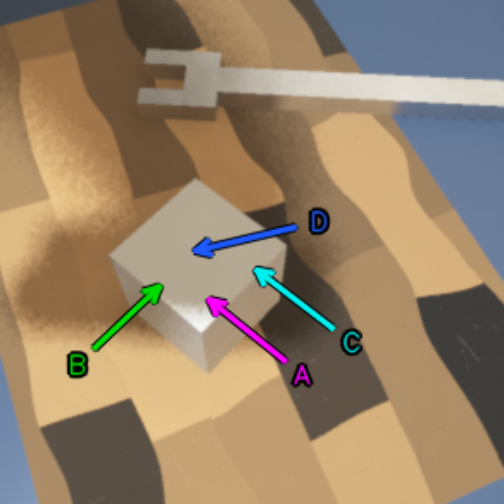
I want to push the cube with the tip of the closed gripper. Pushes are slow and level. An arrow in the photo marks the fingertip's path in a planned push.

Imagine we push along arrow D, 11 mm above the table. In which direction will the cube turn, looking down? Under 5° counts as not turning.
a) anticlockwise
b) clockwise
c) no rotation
a
